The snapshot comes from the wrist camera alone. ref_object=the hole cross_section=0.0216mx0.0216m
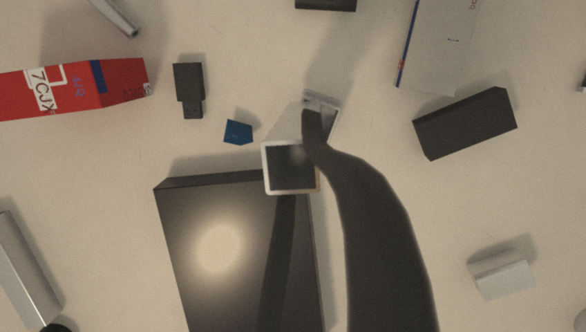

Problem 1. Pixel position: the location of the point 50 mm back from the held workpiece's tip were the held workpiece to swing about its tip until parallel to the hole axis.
(299, 137)
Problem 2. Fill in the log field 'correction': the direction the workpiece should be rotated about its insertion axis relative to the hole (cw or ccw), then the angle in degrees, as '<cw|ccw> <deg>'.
cw 23.0
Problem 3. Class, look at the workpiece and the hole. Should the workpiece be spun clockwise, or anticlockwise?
clockwise
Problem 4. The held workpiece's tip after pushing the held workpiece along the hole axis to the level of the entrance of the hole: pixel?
(305, 117)
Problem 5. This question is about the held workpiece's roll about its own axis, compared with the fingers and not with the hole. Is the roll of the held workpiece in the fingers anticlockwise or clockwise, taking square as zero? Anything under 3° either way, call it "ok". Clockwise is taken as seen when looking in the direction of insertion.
anticlockwise
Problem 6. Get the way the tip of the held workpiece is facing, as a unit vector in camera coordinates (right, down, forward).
[0.08, -0.31, 0.95]
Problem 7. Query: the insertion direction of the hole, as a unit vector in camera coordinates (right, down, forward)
[0.08, -0.31, 0.95]
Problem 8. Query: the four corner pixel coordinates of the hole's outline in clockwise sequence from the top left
(304, 98), (338, 110), (326, 143), (293, 132)
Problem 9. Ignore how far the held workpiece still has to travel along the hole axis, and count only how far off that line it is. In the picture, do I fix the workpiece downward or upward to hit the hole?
Fix it downward in the picture.
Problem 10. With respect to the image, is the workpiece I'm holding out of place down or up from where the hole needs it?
up
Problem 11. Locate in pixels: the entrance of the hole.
(315, 121)
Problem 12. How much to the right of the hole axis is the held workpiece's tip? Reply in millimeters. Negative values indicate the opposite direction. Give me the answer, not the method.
-6.3
